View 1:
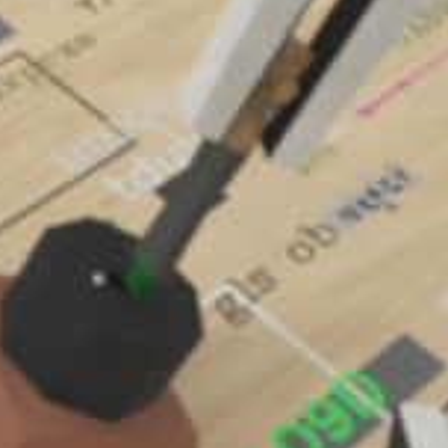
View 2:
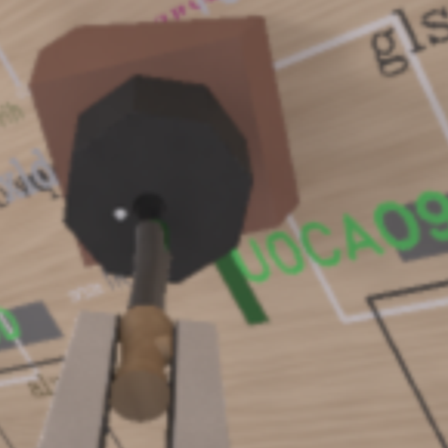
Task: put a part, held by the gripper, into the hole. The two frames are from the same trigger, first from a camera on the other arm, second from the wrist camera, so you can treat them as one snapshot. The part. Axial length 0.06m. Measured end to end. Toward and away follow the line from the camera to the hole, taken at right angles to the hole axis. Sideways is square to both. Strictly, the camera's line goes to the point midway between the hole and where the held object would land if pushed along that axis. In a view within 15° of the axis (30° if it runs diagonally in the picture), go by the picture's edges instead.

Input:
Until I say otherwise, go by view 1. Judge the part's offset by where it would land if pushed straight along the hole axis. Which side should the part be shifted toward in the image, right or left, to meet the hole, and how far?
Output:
Left, 3.3 mm
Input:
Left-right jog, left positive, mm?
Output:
3.3 mm
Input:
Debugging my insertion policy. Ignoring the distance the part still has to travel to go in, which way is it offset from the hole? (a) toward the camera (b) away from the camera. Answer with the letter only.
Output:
a
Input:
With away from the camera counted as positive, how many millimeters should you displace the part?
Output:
2.8 mm
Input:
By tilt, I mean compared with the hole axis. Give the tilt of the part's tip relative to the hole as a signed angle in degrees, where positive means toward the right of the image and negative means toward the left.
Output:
+2°
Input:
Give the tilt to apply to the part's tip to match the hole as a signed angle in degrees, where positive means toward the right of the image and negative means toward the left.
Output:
-2°
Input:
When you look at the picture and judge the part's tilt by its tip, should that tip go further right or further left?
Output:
The tip should go further left.
